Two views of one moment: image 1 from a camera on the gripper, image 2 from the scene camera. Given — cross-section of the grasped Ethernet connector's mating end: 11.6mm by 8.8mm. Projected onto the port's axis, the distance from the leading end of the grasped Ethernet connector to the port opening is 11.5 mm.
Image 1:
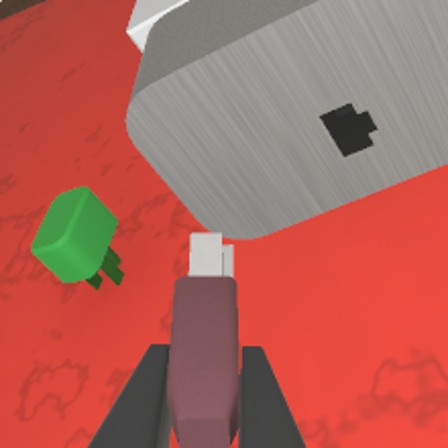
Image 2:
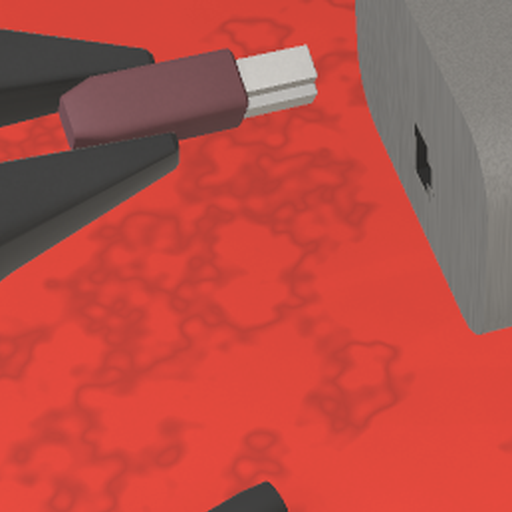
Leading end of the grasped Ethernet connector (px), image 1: [207, 253]
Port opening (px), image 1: [347, 130]
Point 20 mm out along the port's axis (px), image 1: [357, 194]
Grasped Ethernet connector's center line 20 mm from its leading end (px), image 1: [206, 318]
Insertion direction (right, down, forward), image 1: [0.03, -0.69, 0.72]
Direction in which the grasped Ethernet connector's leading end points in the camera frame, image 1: [-0.01, -0.60, 0.80]
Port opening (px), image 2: [421, 158]
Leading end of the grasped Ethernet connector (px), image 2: [307, 72]
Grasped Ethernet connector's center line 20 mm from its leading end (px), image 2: [211, 93]
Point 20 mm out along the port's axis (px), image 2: [316, 183]
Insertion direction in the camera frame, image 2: [0.94, -0.27, 0.23]
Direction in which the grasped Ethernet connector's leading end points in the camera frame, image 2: [0.89, -0.30, 0.35]
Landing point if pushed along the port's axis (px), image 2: [362, 60]
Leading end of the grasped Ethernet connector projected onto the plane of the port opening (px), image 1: [210, 217]
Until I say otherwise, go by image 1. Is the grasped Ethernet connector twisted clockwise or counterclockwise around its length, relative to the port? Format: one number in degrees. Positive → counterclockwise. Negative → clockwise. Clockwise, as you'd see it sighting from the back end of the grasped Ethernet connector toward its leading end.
-30
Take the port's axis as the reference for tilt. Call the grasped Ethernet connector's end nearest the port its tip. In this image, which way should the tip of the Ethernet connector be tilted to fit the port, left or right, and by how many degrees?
Right, 3 degrees
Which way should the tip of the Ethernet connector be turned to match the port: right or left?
Right
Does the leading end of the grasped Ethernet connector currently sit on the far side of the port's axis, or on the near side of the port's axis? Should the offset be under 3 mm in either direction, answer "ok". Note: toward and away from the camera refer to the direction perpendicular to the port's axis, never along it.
Far side
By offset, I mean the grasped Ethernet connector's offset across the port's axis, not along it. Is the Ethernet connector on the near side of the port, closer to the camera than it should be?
No
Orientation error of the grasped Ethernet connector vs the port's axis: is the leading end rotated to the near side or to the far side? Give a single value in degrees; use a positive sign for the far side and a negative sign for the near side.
7
